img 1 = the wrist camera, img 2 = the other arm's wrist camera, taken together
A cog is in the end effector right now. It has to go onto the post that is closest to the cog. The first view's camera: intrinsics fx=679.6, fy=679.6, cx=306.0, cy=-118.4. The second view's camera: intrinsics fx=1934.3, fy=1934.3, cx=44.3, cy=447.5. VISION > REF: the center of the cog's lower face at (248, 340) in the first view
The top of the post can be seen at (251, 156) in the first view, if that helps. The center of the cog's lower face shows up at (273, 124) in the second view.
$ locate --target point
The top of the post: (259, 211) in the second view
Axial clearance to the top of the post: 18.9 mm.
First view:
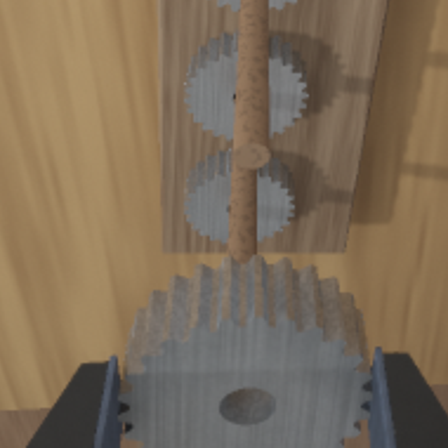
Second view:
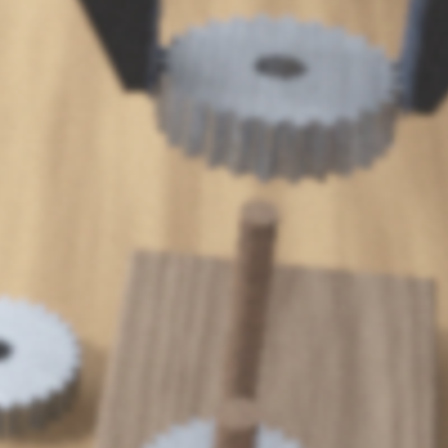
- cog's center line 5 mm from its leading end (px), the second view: (278, 85)
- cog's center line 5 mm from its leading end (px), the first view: (247, 385)

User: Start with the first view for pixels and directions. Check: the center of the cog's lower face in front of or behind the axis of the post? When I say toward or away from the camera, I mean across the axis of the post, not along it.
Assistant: behind

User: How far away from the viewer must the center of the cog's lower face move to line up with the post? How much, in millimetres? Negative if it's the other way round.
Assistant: -8.9
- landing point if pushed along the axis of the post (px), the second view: (257, 255)
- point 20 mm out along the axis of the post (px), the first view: (248, 304)
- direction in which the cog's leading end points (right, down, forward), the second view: [-0.04, 0.79, 0.61]

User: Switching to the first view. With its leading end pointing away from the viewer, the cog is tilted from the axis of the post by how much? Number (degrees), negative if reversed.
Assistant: 6

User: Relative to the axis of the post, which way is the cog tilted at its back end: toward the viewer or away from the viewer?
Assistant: toward
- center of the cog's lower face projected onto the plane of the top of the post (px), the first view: (250, 199)

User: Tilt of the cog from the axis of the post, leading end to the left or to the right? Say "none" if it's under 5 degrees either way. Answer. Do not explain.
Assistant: none
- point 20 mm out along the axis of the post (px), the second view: (275, 74)
